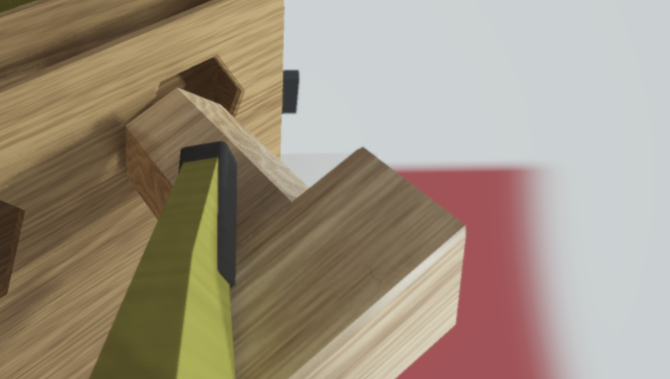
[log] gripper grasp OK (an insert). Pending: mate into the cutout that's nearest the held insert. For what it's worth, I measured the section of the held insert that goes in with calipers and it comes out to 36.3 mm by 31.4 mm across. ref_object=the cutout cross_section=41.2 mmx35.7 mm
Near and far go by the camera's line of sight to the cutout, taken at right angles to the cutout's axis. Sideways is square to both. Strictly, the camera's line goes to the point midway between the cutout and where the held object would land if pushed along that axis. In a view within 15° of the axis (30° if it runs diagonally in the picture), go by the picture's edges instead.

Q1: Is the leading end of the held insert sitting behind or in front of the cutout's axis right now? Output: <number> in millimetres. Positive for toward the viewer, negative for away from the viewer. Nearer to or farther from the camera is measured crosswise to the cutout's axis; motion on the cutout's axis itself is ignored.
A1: 6.1
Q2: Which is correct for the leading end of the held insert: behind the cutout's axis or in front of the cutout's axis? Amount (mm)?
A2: 6.1 mm in front
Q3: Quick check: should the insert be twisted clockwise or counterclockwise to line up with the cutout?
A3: clockwise
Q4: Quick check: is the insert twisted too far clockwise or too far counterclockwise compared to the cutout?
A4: counterclockwise
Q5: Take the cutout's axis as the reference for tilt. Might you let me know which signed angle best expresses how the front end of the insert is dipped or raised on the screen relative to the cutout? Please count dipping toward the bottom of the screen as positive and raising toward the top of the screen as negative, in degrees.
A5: -7.5°
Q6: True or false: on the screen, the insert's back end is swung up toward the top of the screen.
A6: False
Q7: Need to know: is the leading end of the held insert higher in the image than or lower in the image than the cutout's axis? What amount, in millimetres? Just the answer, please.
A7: 9.5 mm lower
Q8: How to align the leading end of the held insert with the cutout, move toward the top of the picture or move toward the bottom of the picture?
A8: up
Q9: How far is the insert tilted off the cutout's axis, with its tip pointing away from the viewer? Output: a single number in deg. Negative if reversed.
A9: 4.8
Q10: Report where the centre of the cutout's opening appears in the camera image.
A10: (195, 117)
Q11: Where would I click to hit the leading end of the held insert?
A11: (172, 137)
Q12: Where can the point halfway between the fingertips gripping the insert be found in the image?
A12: (248, 220)
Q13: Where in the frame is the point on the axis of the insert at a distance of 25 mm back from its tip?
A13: (213, 185)
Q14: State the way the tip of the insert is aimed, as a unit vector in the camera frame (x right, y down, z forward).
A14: [-0.55, -0.57, 0.61]
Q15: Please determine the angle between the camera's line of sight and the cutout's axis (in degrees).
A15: 48.4
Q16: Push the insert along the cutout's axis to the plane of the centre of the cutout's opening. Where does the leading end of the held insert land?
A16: (167, 134)
